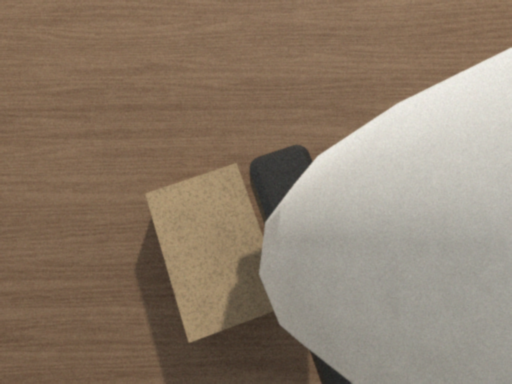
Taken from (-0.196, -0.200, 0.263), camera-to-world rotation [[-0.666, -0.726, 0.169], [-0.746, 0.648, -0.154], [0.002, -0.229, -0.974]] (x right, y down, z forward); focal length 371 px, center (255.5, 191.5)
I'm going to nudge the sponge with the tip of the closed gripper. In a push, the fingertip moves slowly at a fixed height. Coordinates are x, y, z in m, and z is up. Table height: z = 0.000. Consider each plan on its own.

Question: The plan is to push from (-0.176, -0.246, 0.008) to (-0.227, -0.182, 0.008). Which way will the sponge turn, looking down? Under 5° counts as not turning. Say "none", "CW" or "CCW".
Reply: CW

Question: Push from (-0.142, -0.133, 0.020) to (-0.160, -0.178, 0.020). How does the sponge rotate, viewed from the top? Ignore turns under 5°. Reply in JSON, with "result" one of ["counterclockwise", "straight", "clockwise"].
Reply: {"result": "straight"}

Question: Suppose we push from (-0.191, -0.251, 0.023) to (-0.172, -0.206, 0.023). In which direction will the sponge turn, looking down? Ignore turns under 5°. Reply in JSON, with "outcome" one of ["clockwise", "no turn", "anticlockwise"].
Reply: {"outcome": "no turn"}
